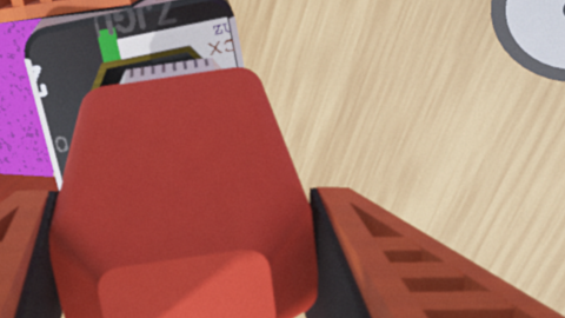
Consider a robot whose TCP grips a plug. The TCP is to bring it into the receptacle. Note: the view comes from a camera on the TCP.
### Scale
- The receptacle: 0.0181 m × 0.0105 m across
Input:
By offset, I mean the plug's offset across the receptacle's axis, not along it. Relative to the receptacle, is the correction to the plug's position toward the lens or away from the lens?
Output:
Away from the lens

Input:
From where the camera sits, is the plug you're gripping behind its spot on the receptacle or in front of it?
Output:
In front

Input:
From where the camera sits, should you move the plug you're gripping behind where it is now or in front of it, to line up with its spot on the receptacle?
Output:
Behind

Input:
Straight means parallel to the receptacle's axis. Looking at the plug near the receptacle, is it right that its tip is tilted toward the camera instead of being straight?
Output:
Yes

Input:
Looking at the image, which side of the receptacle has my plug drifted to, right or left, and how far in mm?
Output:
Right, 2.9 mm

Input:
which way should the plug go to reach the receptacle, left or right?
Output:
left

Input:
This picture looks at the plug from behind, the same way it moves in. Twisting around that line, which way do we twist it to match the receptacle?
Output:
Counterclockwise.
